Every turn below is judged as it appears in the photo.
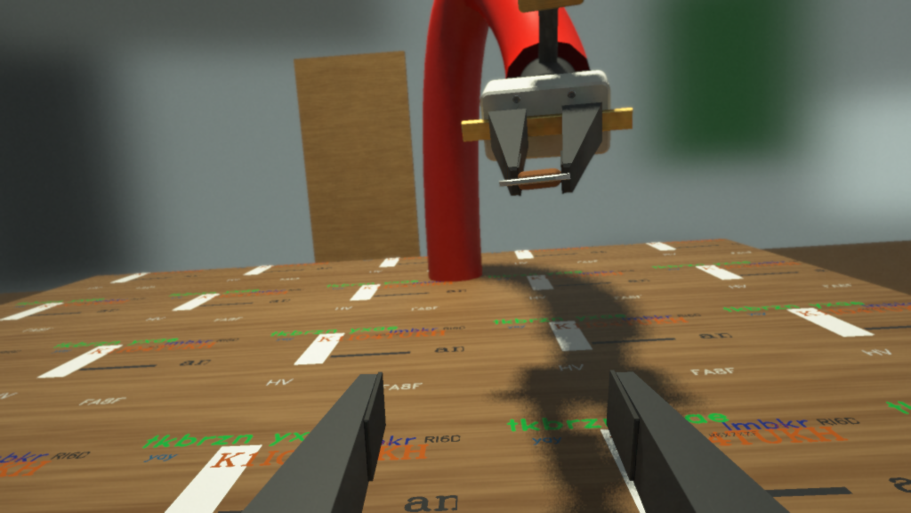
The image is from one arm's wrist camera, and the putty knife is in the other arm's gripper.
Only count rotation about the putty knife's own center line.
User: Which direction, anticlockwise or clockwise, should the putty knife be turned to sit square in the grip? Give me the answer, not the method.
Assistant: clockwise
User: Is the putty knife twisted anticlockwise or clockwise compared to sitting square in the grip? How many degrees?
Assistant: anticlockwise, 3°
